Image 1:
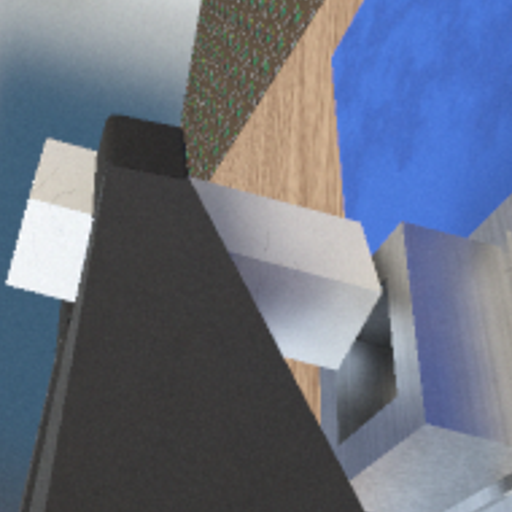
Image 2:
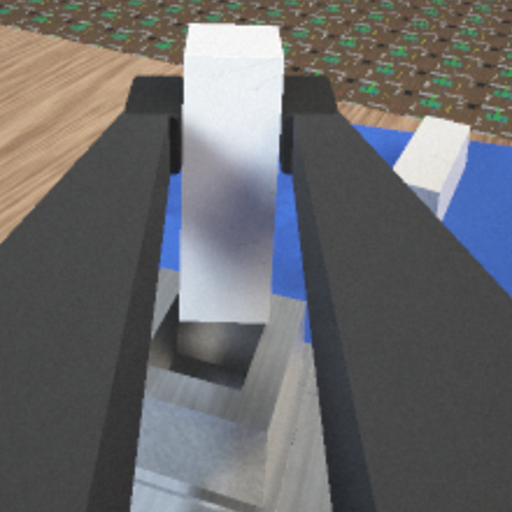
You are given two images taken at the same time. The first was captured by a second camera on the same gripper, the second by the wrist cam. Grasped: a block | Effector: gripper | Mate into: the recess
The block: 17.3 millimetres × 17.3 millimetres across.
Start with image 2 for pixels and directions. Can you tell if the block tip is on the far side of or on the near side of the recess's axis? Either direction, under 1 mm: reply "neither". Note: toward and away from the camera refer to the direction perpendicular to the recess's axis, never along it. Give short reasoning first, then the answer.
Image 2: tip at (224, 291), recess at (206, 337)
Image 1: tip at (349, 294), recess at (362, 361)
Let g be the gap along the axis, d the offset away from image 2's camera, and s the offset to the right in image 2
s ≈ 3.2 mm
In image 2 it looks 8.5 mm out along the axis: 0.74 g + 0.67 d - 0.01 s = 8.5
In image 1 it looks -9.9 mm across the axis (down is positive): -0.67 d - 0.74 s = -9.9
Solving: g = 1.4 mm, d = 11.2 mm
Answer: Far side
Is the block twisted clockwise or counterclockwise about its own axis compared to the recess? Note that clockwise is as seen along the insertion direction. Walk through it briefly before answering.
Across its tip, its midline runs from (182, 290) to (266, 293)
Matched to the recess, that would run from (184, 282) to (265, 301)
So it's rolled about 17° counterclockwise
Answer: Counterclockwise
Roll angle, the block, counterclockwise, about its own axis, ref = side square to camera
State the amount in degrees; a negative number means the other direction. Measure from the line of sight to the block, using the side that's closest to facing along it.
1
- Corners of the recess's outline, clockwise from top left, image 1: (386, 276), (397, 396), (338, 445), (333, 333)
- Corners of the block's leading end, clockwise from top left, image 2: (184, 263), (264, 265), (268, 323), (179, 321)
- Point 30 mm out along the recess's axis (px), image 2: (210, 198)
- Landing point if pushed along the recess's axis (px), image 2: (224, 297)
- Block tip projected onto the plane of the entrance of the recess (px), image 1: (357, 296)
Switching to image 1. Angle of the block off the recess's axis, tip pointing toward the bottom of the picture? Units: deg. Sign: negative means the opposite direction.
0
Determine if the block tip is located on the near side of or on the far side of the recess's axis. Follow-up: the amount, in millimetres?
Far side, 6.6 mm
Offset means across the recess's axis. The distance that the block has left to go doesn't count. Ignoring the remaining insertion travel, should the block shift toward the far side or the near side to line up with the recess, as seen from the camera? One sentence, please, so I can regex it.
It should shift toward the near side.
